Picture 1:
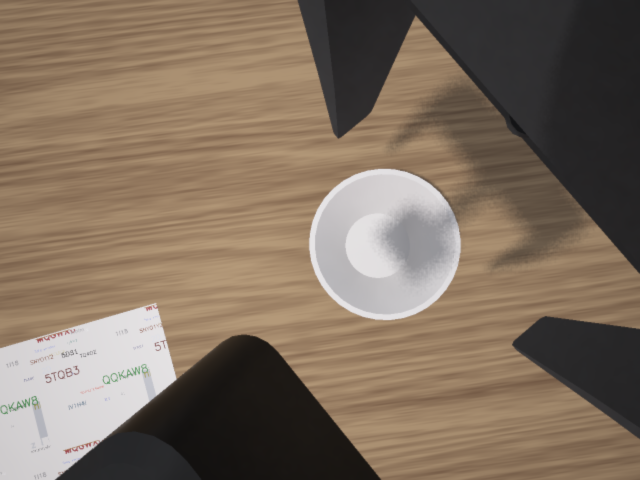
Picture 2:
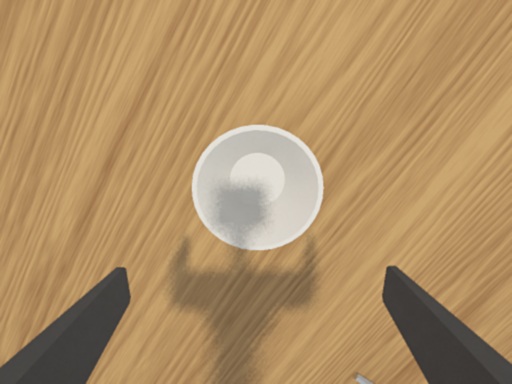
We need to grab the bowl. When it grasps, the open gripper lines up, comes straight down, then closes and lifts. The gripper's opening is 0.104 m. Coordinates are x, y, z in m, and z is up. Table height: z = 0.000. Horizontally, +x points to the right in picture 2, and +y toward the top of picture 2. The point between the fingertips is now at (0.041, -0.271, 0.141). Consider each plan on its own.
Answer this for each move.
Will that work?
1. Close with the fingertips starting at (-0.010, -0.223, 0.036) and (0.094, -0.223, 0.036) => No
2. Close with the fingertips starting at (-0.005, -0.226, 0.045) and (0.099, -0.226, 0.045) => No
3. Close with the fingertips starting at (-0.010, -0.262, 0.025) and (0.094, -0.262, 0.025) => Yes
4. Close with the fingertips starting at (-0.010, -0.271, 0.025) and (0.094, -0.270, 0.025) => Yes
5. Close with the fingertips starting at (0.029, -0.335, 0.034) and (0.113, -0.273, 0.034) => No
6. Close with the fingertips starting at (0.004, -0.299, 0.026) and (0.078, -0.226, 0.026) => Yes
